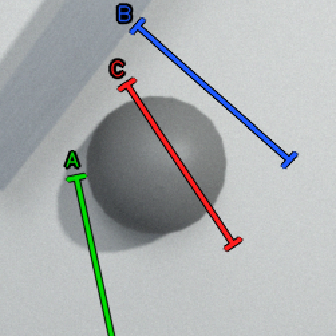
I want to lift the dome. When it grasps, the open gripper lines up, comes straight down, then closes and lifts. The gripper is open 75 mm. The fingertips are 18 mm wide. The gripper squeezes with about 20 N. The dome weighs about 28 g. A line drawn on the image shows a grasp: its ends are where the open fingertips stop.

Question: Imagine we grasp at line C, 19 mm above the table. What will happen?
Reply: It slips out of the fingers as they lift.
